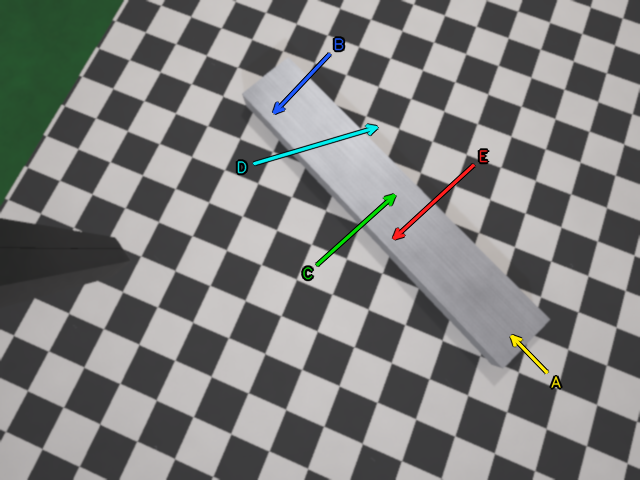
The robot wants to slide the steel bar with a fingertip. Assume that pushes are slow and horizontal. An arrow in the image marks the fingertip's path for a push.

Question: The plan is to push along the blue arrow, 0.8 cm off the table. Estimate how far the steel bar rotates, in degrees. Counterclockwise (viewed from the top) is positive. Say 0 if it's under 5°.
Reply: 14

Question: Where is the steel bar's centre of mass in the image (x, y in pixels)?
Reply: (385, 203)
